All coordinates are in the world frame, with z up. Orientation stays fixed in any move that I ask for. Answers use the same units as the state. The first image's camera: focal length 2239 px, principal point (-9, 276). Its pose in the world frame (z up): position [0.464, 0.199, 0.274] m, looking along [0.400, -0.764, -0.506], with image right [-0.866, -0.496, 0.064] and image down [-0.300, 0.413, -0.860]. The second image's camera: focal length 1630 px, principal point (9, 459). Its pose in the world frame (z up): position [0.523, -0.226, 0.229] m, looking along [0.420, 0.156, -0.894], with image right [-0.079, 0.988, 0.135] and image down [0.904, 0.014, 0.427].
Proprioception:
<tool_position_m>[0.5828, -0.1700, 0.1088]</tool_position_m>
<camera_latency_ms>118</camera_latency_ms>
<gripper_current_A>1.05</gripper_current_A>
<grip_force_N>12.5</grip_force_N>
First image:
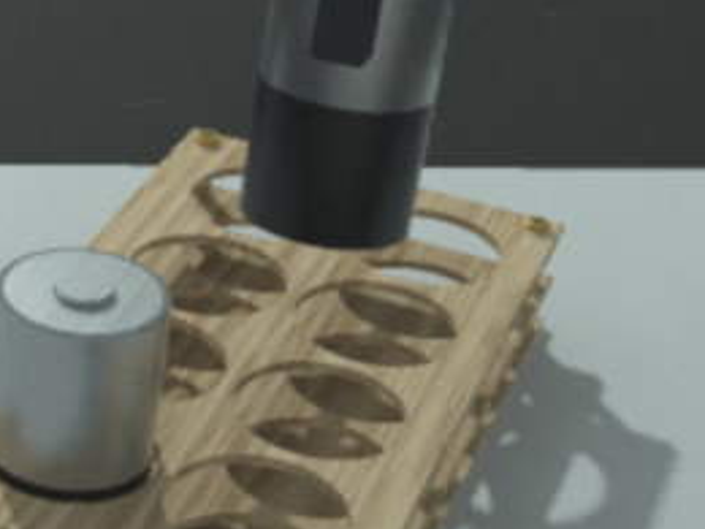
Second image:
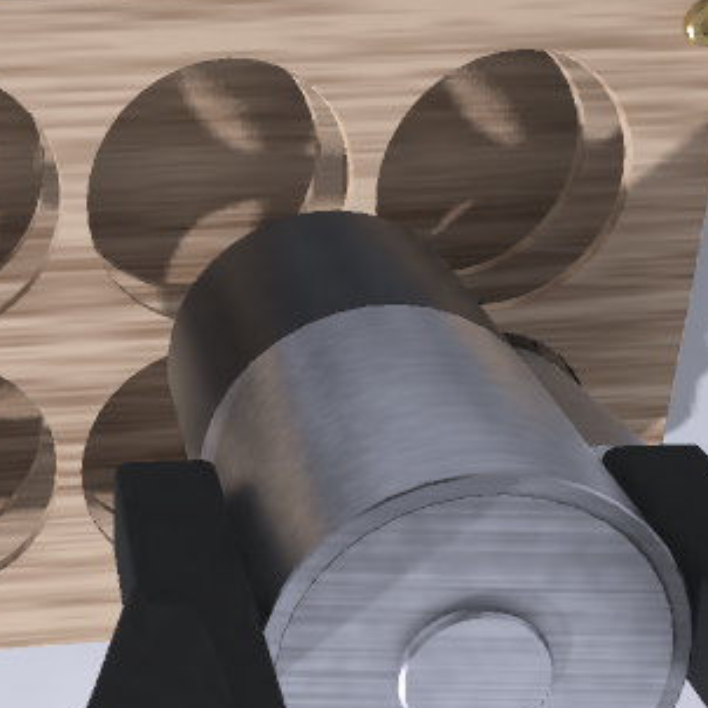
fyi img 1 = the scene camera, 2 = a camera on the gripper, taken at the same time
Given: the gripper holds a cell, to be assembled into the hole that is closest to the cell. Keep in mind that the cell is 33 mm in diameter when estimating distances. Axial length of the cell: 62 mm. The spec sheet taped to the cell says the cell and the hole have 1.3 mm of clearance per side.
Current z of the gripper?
0.1088 m
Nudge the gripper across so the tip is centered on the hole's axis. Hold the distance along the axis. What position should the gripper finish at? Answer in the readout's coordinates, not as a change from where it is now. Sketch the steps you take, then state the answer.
Now at [0.5828, -0.1700, 0.1088]
Move by [-0.0054, -0.0007, 0.0000]
x: 0.5828 - 0.0054 = 0.5774
y: -0.1700 - 0.0007 = -0.1707
z: 0.1088 + 0.0000 = 0.1088
Answer: [0.5774, -0.1707, 0.1088]
